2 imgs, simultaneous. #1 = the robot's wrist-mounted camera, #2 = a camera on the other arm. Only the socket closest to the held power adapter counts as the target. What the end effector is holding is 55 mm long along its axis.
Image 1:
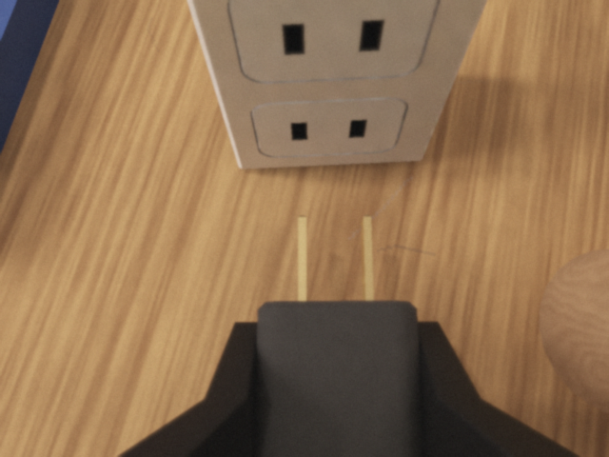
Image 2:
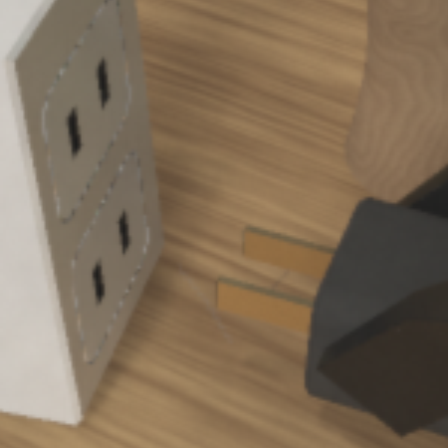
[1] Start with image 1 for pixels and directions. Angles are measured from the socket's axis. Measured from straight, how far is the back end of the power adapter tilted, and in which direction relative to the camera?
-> 5°, away from the camera
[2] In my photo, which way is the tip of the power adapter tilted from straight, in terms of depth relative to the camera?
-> Toward the camera
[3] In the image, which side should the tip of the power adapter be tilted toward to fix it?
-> Left
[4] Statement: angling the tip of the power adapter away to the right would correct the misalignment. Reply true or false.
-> false
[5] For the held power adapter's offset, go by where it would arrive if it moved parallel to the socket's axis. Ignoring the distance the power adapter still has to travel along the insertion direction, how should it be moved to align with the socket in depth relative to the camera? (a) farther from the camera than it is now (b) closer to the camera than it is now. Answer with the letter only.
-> a
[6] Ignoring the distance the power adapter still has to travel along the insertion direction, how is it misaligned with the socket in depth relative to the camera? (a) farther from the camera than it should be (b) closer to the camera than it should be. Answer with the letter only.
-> b
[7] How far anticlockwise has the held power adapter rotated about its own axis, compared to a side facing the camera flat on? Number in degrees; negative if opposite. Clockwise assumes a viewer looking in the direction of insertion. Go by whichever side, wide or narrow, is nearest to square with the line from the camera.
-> -2
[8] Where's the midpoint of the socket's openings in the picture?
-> [328, 130]
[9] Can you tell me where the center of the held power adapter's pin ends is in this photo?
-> [334, 218]
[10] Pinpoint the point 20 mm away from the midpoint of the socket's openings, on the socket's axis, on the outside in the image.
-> [333, 217]
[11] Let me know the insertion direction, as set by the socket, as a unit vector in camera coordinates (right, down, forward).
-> [-0.04, -0.95, 0.32]
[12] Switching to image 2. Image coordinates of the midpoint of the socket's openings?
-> [111, 256]
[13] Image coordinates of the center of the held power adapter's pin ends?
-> [230, 265]
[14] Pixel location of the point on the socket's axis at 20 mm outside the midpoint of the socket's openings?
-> [224, 276]
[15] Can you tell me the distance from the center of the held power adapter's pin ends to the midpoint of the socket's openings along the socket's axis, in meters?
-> 0.0212 m
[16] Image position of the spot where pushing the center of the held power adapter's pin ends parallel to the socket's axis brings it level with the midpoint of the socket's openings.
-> [109, 245]
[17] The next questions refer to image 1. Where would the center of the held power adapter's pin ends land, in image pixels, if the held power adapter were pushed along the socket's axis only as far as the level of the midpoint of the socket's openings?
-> [328, 124]
